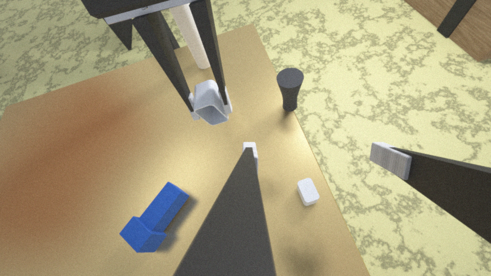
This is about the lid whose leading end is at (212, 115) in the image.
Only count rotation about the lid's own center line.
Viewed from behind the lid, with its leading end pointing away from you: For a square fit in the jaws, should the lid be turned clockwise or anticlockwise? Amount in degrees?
anticlockwise, 14°
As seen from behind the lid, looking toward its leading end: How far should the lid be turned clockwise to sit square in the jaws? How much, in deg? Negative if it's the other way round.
-14
